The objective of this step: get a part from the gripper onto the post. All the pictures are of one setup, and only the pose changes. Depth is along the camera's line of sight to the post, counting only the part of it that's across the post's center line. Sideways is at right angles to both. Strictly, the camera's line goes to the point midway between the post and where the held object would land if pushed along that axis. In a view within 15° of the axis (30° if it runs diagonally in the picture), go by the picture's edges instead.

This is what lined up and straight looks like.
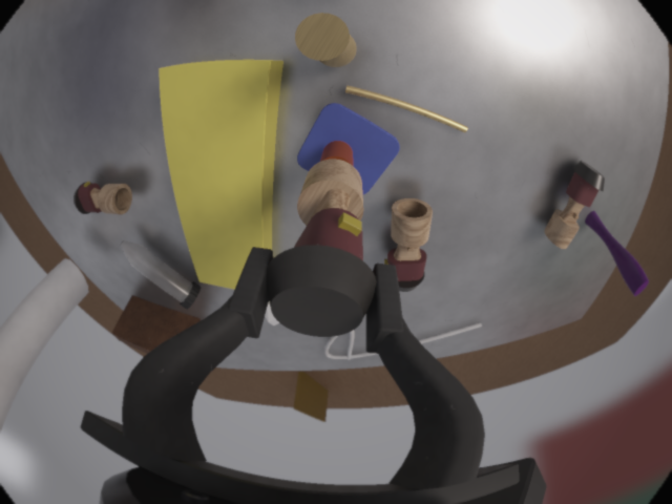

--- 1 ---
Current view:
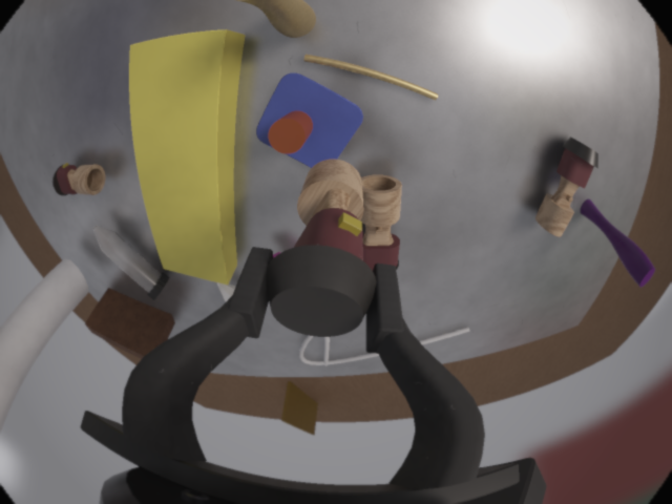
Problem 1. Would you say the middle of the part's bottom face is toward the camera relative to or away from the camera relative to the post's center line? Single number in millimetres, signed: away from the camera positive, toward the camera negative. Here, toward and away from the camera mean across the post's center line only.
+10.2

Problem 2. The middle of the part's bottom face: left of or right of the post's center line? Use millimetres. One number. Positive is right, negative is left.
+32.8

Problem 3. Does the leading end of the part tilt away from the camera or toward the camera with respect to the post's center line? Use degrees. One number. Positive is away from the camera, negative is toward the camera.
-3
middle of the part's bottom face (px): [333, 184]
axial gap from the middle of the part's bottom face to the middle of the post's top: 11.1 mm

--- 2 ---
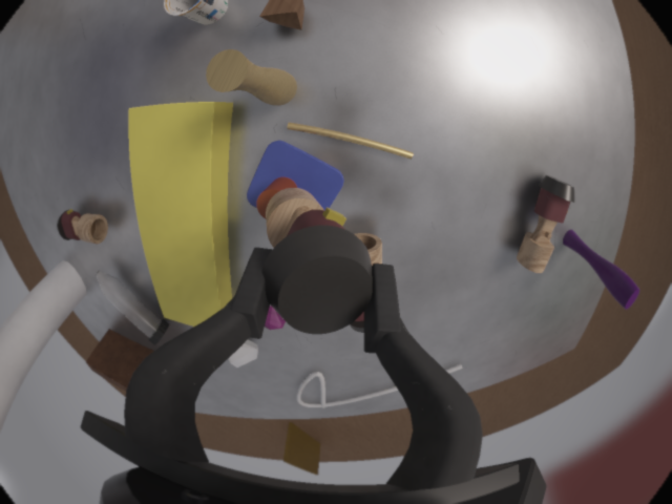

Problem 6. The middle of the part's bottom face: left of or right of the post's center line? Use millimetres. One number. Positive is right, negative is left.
+11.8

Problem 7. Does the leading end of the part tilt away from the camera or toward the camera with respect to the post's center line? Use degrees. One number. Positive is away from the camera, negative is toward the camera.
+13
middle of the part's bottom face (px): [292, 213]
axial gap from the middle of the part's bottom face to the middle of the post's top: 8.2 mm
